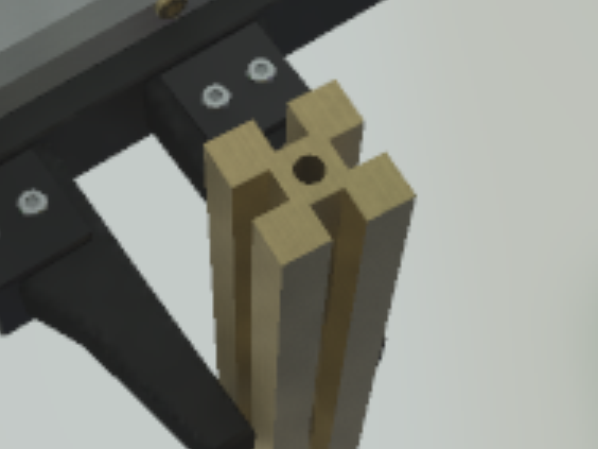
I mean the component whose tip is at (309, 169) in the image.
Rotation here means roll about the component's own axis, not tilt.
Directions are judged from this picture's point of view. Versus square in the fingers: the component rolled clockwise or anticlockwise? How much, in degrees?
clockwise, 4 degrees
